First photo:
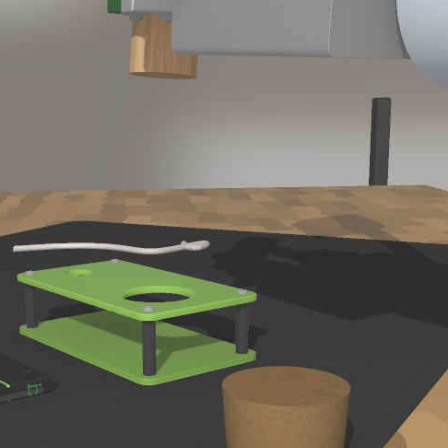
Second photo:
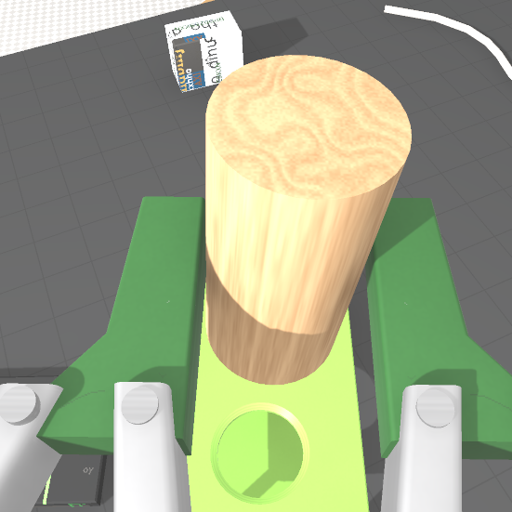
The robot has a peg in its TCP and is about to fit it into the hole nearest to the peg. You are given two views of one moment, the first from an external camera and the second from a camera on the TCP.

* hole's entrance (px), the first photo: [156, 293]
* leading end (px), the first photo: [162, 75]
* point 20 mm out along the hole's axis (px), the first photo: [156, 243]
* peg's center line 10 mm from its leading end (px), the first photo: [164, 48]
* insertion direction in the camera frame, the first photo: [0.01, 0.98, 0.22]
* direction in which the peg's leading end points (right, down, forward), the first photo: [-0.07, 0.98, 0.17]
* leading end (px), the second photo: [271, 322]
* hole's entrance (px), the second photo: [260, 450]
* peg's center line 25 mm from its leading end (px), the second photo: [285, 250]
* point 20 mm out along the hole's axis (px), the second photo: [258, 429]
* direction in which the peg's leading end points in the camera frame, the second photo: [-0.09, 0.59, 0.80]
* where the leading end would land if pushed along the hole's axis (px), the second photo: [273, 450]
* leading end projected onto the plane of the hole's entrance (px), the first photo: [165, 292]
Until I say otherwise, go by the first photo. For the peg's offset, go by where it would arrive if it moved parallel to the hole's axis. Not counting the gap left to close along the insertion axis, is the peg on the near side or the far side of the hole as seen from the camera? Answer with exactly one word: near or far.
far
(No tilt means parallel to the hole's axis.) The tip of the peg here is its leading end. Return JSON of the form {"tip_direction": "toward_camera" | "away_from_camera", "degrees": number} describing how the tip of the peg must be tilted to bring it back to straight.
{"tip_direction": "away_from_camera", "degrees": 3.3}
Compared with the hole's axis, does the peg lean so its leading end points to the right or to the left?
left
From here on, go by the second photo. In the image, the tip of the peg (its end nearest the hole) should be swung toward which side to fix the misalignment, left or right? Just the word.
right
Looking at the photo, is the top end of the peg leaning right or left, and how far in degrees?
Right, 5.6°
